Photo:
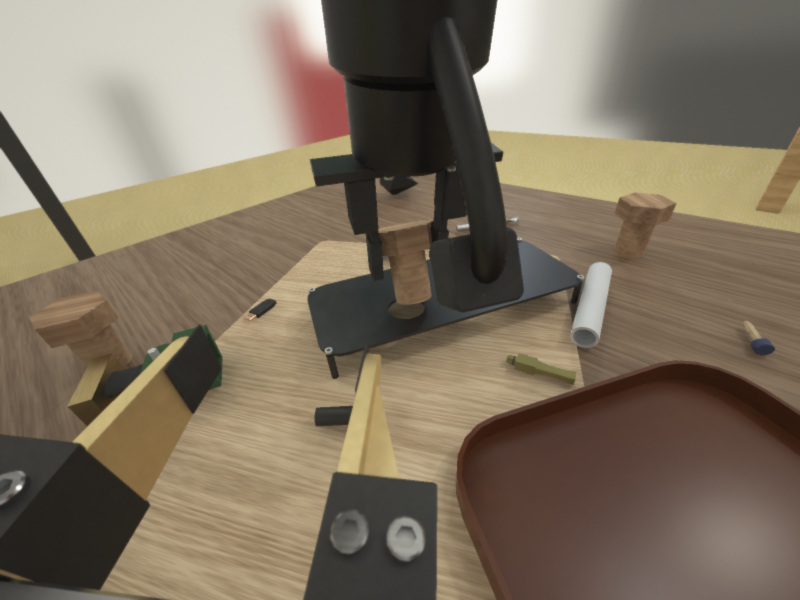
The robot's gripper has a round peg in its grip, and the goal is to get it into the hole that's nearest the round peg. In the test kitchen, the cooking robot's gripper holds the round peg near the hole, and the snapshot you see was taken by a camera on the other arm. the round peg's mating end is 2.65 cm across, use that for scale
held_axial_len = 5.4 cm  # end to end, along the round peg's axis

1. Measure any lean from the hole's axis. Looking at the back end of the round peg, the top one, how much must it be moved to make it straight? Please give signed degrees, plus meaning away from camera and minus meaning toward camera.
-17°
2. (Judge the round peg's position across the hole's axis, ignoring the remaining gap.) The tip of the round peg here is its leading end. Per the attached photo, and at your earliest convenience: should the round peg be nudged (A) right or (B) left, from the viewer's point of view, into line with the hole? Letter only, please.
B
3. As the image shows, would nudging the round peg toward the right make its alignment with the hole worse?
Yes
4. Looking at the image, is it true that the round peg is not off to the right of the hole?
No
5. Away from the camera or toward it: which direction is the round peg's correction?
Toward the camera.
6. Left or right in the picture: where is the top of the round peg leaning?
Left
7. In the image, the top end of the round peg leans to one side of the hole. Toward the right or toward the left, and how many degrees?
Toward the left, 6°
